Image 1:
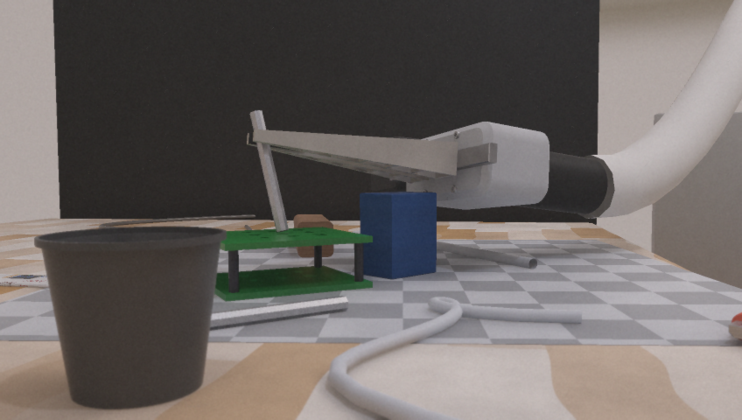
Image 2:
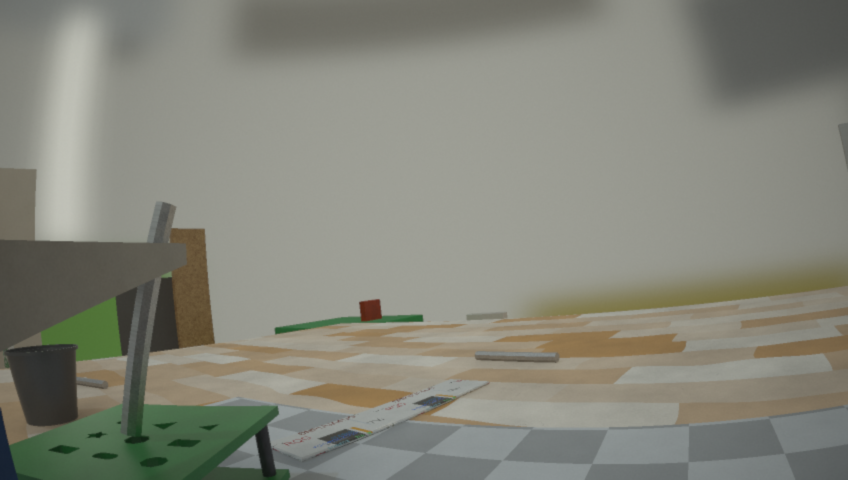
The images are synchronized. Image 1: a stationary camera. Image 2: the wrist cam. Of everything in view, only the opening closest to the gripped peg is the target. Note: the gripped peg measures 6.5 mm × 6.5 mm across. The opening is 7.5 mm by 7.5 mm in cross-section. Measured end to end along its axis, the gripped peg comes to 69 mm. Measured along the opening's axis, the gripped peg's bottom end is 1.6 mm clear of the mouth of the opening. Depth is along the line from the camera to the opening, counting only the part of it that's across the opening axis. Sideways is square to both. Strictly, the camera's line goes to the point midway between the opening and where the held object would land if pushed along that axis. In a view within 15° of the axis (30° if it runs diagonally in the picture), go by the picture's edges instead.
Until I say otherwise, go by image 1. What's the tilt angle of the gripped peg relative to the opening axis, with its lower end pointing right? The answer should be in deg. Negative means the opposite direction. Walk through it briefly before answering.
Lower end at (282, 231)
50 mm back along its center line: (263, 144)
If it were straight, that would be at (281, 140)
The difference has a component of 18.6 px left
At about 1.82 px/mm, that's 18.6 / 1.82 = 10.2 mm
Its upper end leans asin(10.2 / 50) = 12° that way, so its lower end points right
Final answer: 12
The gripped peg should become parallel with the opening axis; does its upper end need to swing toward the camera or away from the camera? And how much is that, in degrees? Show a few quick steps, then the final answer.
If it were straight, the gripped peg would be seen about 85° from end-on
It's seen about 95° from end-on
Its upper end leans 95 - 85 = 10° away from the camera, so its lower end points toward the camera
Final answer: toward, 10 degrees
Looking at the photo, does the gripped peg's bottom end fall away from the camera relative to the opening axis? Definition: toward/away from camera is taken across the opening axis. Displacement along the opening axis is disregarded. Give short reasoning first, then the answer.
Image 1: lower end at (282, 231), opening at (282, 233)
Image 2: lower end at (131, 433), opening at (137, 439)
Let g be the gap along the axis, d the offset away from image 1's camera, and s the offset to the right in image 1
s ≈ 0.1 mm
In image 1 it looks 1.3 mm out along the axis: 1.0 g + 0.09 d = 1.3
In image 2 it looks -1.5 mm across the axis (right is positive): 0.52 d - 0.85 s = -1.5
Solving: g = 1.5 mm, d = -2.7 mm
Final answer: no
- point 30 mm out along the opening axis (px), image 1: (281, 179)
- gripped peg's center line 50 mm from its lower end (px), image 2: (152, 266)
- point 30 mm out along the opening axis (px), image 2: (120, 338)
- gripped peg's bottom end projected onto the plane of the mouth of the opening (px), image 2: (132, 438)
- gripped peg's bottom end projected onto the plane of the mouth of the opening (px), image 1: (282, 233)
